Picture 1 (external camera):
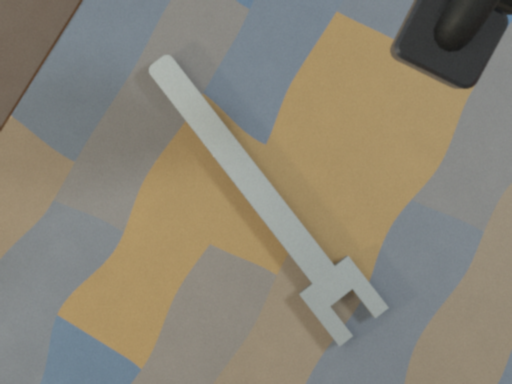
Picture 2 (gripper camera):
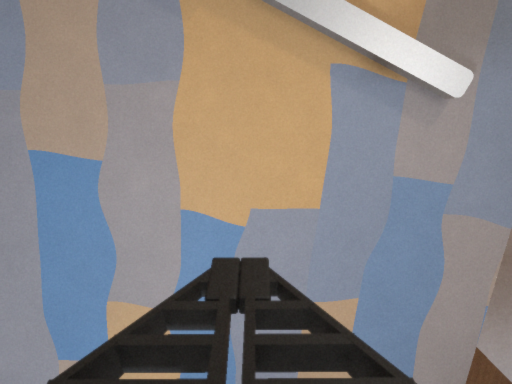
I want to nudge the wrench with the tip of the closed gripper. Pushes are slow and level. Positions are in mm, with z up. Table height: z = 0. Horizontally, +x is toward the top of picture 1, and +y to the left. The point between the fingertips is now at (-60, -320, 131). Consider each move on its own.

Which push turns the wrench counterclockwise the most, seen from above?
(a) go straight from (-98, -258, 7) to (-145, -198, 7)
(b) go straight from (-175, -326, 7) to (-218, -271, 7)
(a)
